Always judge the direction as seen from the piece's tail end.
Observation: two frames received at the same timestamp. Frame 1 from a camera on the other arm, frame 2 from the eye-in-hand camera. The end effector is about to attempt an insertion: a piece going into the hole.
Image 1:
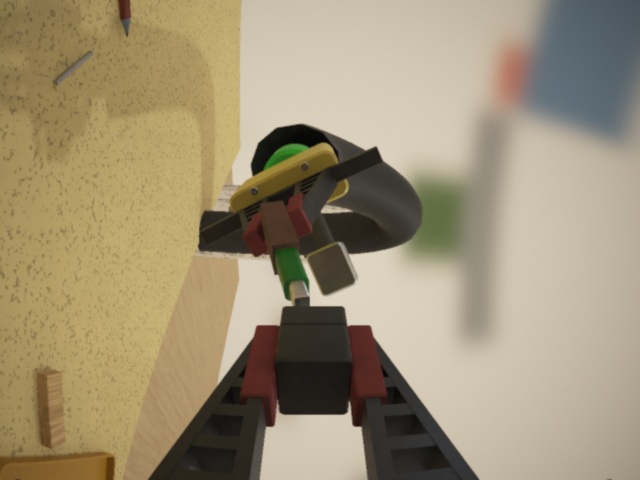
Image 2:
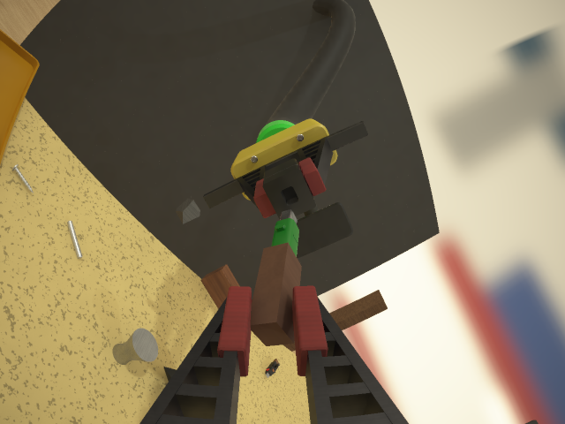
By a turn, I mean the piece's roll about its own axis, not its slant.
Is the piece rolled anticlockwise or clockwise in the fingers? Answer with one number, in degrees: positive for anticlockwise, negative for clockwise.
25
